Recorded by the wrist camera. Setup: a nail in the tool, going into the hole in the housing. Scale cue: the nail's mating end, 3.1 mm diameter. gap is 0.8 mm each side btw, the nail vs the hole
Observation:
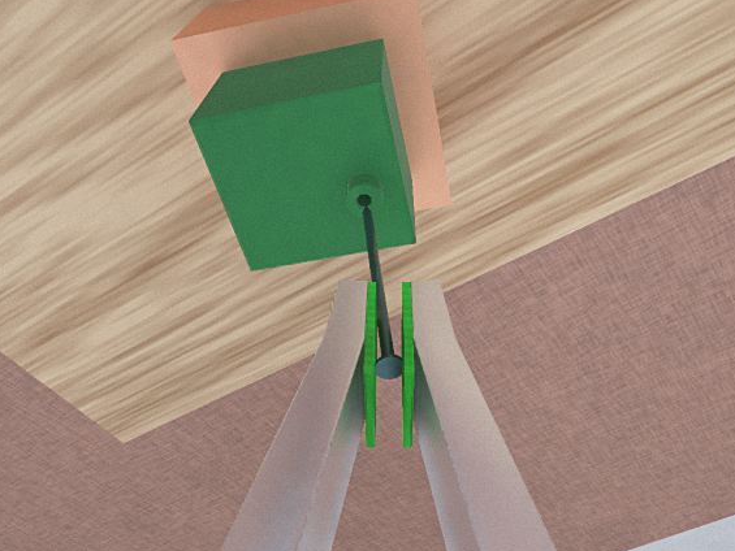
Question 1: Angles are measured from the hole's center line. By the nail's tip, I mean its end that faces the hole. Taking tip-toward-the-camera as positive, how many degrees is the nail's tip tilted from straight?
-2 degrees
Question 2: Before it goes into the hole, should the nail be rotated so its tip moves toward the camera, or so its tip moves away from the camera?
It should be rotated so its tip moves toward the camera.
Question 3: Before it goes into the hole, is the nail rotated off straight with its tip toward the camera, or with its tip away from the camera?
It's rotated with its tip away from the camera.
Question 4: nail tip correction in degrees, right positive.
6
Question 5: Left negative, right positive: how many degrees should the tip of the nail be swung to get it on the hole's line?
6°
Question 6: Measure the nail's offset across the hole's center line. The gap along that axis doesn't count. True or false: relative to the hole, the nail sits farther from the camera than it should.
True
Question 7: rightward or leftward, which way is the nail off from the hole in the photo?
rightward
